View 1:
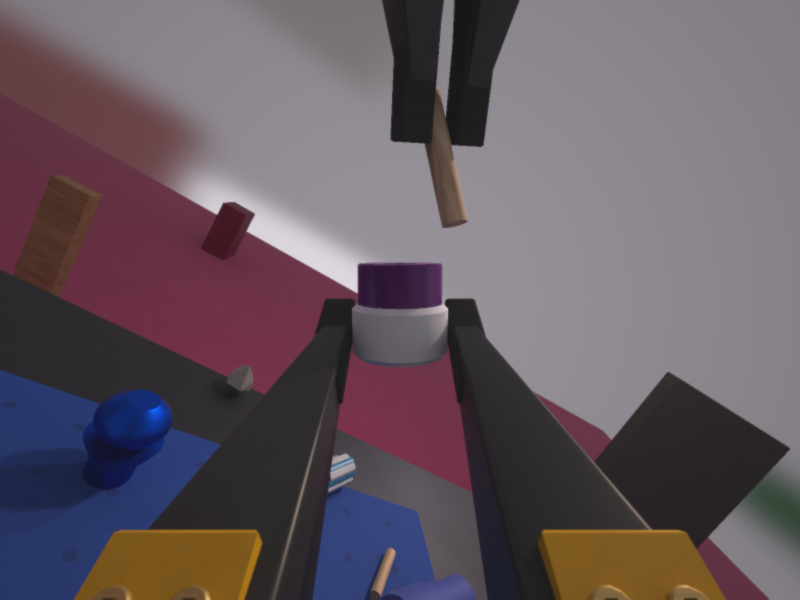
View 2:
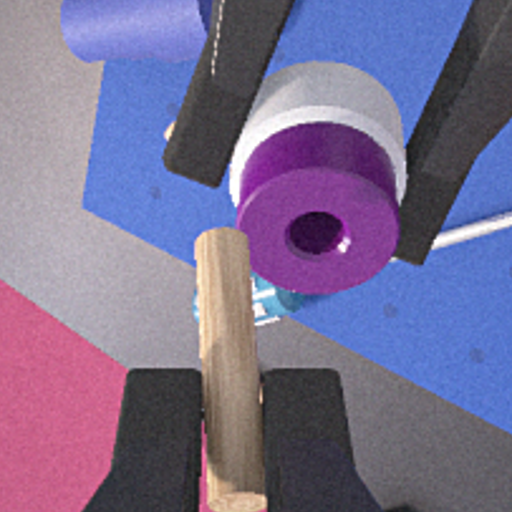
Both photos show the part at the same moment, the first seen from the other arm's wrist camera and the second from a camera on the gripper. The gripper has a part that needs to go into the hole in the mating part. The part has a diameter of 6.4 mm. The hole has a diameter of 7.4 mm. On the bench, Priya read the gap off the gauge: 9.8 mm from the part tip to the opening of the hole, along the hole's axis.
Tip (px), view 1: [454, 223]
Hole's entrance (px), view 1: [400, 263]
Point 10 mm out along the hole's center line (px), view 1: [400, 223]
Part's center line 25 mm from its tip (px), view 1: [434, 128]
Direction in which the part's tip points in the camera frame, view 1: [0.20, 0.98, -0.05]
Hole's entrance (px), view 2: [317, 236]
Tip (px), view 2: [221, 243]
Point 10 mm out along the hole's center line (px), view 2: [317, 288]
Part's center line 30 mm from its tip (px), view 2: [237, 473]
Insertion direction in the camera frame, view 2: [0.06, -0.75, 0.66]
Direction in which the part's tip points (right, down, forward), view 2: [-0.06, -0.88, 0.46]
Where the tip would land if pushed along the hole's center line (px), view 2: [226, 193]
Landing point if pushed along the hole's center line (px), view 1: [454, 263]
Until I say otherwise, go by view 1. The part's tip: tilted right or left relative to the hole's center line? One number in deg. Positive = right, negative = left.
12.1
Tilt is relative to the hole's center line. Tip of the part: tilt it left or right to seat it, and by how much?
Left by 12.1°
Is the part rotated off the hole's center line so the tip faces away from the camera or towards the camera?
Towards
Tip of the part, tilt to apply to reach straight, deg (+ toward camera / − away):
-9.1°
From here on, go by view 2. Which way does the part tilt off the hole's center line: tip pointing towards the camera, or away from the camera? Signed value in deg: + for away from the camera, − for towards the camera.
-13.6
